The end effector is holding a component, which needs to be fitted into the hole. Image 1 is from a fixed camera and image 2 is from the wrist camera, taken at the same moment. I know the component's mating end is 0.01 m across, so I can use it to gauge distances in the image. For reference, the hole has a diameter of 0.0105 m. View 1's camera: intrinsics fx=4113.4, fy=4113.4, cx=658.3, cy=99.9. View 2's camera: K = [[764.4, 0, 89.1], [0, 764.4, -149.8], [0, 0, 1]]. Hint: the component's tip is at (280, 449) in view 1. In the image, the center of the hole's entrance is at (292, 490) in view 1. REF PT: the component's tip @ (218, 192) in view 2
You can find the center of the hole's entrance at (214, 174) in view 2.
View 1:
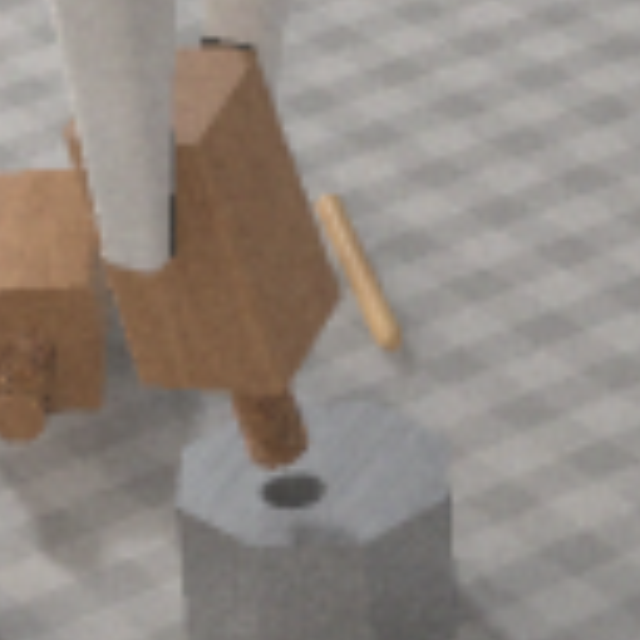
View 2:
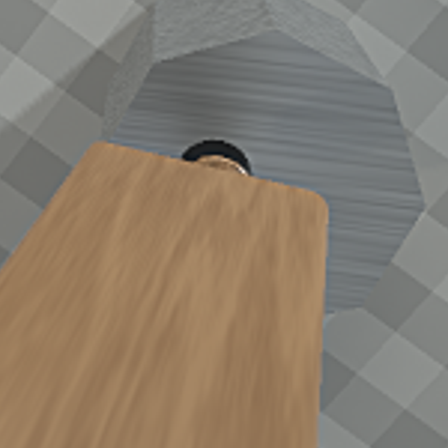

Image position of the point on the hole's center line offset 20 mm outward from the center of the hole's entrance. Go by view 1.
(285, 380)
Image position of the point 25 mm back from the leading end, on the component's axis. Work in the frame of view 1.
(239, 328)
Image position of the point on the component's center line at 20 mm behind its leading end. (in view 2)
(194, 269)
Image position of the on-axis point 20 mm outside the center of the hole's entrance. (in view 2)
(226, 268)
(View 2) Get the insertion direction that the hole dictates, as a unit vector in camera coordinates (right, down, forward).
[0.09, -0.12, 0.99]
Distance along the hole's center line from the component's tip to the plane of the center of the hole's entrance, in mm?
7.3 mm
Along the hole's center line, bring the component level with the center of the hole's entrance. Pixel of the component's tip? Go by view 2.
(214, 163)
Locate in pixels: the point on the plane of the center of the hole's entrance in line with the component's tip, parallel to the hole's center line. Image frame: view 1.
(282, 489)
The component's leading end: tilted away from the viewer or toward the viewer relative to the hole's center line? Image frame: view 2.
away
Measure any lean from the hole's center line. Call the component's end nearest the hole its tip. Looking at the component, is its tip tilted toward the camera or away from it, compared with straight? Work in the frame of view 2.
away
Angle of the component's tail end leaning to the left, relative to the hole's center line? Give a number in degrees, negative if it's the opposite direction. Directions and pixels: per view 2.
11
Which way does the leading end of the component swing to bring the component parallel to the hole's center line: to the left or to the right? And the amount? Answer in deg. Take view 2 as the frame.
11° left
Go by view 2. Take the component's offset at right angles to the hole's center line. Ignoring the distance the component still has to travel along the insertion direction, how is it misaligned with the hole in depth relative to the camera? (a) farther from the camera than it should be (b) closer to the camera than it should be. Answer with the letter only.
b
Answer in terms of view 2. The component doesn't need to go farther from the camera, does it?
Yes, it does.
